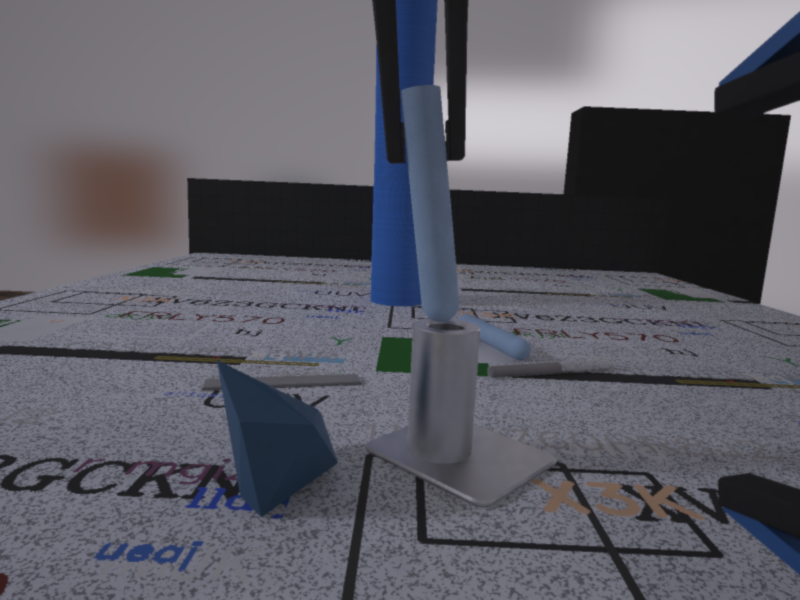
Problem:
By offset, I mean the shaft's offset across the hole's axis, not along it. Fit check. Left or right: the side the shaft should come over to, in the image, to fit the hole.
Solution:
Right

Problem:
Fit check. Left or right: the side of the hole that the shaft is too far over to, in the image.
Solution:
Left

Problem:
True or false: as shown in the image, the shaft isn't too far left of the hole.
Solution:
False

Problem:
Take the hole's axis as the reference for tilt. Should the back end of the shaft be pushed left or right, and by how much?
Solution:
Right, 8.4°

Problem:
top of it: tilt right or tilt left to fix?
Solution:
right
